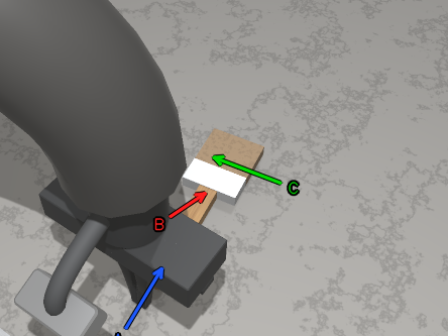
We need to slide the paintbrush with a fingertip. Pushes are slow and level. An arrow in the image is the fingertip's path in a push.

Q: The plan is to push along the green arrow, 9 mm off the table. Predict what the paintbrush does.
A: It slides, and turns counterclockwise by about 25° (seen from above).
